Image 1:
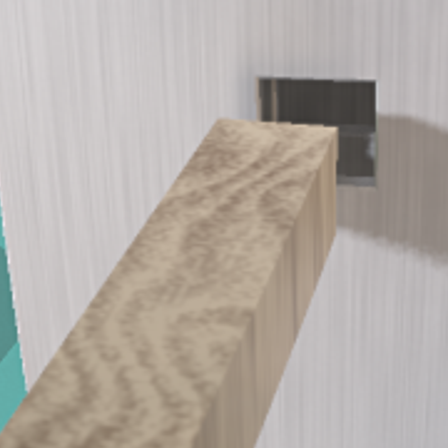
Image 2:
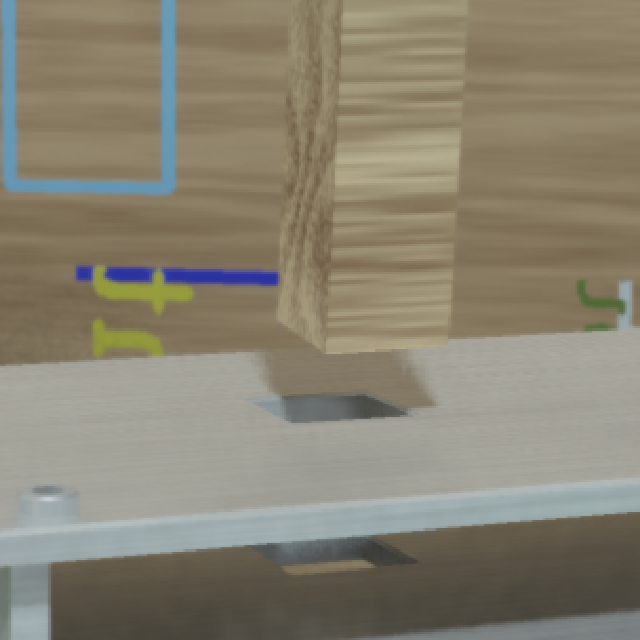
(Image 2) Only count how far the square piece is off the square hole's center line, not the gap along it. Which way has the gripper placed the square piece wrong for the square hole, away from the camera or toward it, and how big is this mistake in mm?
Toward the camera, 2 mm.
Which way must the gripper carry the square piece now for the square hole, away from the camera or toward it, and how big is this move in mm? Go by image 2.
Away from the camera, 2 mm.
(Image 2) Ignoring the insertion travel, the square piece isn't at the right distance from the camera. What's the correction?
Move it farther from the camera.
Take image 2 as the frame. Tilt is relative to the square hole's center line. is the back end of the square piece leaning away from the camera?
no
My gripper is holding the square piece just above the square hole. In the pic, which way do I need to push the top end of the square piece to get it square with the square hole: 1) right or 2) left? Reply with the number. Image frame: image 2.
2
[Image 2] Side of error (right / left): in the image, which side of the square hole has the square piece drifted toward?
Right
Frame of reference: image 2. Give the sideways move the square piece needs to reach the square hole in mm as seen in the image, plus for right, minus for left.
-3 mm
